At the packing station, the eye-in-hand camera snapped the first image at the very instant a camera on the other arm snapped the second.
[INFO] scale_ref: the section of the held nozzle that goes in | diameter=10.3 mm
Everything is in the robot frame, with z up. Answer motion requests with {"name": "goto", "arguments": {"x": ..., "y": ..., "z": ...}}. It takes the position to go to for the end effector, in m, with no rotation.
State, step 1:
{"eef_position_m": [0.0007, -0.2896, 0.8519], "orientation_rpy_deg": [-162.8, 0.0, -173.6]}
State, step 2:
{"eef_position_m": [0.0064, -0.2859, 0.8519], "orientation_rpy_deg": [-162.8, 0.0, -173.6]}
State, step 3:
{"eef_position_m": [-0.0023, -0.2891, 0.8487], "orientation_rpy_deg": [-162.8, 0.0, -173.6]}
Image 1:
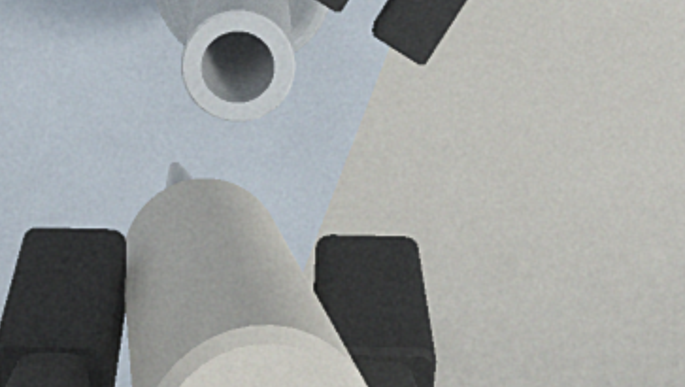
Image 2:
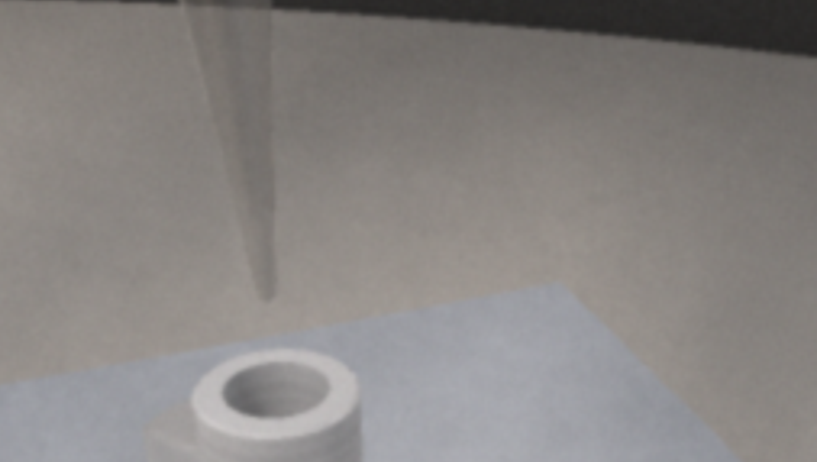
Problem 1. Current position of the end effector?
[-0.0023, -0.2891, 0.8487]

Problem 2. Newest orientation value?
[-162.8, 0.0, -173.6]

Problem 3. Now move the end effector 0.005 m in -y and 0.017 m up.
{"name": "goto", "arguments": {"x": -0.0023, "y": -0.2941, "z": 0.8657}}

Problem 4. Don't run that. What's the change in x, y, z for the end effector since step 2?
[-0.0087, -0.0032, -0.0032]
